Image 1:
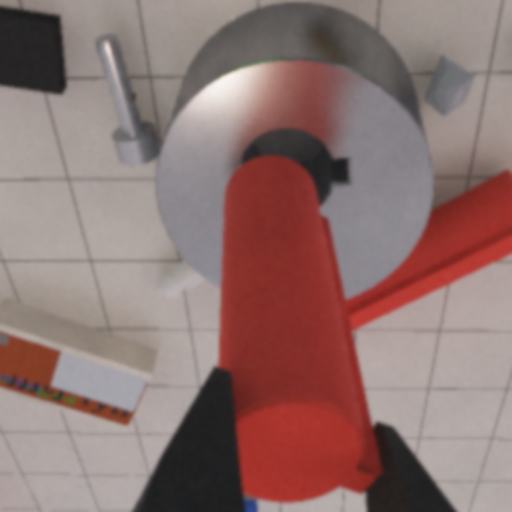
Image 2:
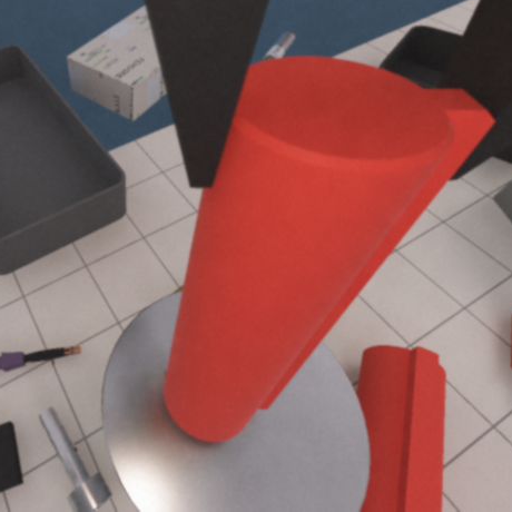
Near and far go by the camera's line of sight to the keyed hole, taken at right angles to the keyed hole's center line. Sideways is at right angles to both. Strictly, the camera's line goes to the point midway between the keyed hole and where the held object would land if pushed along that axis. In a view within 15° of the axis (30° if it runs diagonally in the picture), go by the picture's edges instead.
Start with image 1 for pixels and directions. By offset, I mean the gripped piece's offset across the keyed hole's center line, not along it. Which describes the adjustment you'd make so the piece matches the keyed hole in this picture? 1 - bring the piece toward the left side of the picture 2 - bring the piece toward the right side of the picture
2

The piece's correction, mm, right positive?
6 mm

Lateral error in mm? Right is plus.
-6 mm

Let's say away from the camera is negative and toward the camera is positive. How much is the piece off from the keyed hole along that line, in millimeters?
-6 mm

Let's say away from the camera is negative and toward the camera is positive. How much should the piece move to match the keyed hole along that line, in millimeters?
+6 mm

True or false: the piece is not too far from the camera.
False

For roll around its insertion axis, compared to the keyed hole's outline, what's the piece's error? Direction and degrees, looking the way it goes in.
Clockwise 35.0°

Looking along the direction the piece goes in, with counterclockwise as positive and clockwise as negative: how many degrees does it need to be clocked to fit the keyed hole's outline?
35.0°

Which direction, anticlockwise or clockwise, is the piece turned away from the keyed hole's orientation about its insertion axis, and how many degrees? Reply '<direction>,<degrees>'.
clockwise,35.0

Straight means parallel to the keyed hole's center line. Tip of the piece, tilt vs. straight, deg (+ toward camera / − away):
-6.2°

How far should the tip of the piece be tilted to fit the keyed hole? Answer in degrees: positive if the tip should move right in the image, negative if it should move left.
+4.4°
